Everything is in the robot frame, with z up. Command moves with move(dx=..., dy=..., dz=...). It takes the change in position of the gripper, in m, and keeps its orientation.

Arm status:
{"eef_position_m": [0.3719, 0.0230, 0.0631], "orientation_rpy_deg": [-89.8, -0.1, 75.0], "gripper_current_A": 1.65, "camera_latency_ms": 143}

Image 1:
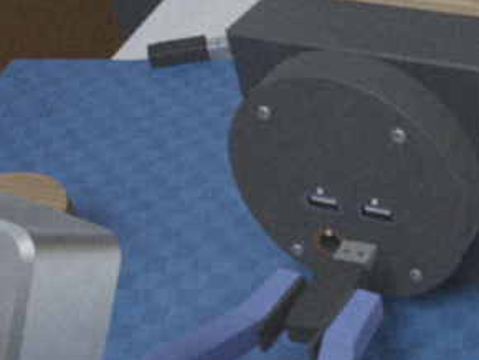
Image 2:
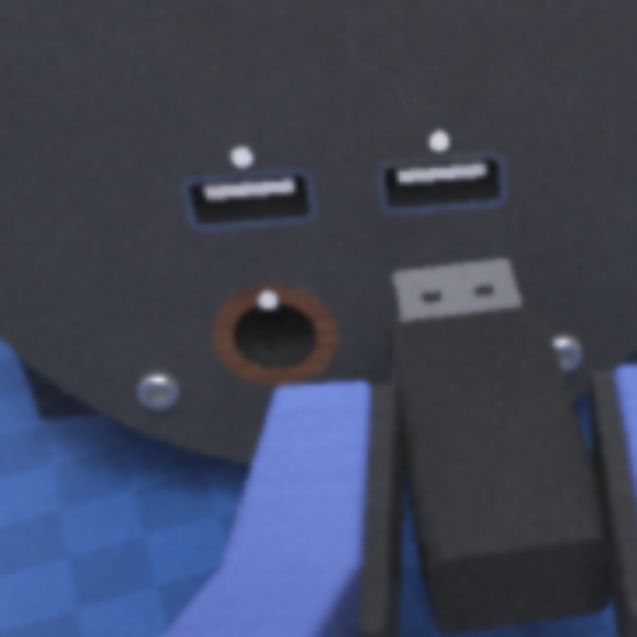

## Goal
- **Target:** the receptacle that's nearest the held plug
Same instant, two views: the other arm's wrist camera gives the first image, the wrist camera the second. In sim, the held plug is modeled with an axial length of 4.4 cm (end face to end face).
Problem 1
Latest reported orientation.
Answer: [-89.8, -0.1, 75.0]

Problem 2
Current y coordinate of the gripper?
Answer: 0.0230 m

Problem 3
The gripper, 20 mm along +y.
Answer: move(dx=0.0000, dy=0.0200, dz=0.0000)
